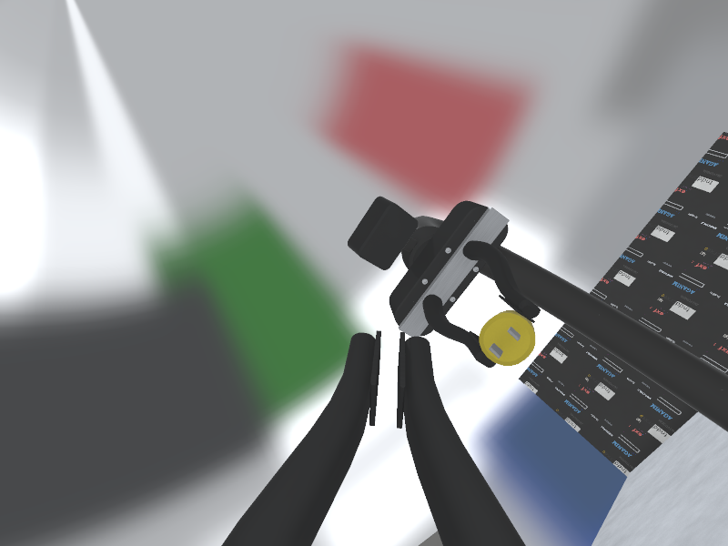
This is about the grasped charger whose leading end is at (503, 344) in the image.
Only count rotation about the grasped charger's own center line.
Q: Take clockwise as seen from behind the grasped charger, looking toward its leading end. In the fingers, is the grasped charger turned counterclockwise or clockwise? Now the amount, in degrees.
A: Counterclockwise, 6°

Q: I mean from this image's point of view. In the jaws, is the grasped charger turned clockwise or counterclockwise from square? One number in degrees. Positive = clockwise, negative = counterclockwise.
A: 6

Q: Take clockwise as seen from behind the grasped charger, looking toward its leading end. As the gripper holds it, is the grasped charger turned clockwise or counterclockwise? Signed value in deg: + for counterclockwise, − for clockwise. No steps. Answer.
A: 6

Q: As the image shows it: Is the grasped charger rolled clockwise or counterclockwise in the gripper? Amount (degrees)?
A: Clockwise, 6°
